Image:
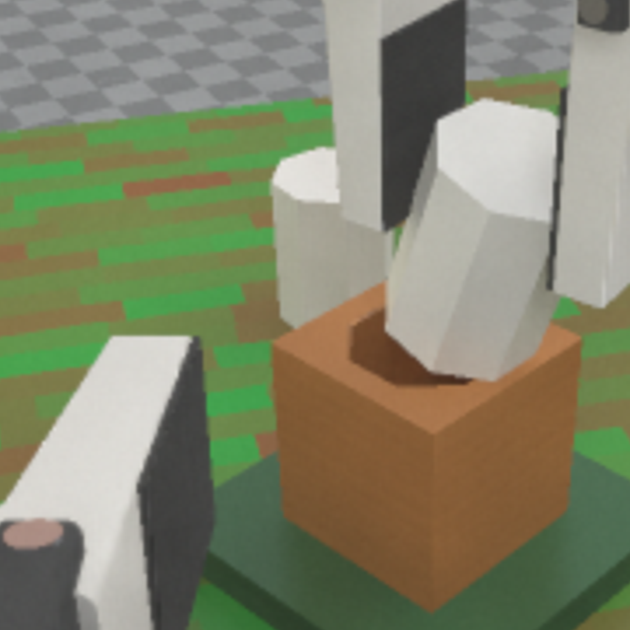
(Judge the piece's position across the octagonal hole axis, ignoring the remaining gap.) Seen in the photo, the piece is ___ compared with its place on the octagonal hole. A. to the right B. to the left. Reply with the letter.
A

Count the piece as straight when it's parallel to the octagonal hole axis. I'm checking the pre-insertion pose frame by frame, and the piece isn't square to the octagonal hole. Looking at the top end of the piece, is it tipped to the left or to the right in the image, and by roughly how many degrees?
To the right, about 13.6°

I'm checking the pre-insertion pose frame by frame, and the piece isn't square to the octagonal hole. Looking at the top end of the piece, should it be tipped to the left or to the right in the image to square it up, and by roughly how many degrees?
To the left, about 13.6°

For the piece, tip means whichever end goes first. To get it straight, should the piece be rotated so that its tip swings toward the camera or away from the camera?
Toward the camera

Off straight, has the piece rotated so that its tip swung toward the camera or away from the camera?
Away from the camera

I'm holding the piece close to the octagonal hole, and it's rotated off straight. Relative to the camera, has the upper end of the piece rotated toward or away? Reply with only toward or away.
toward
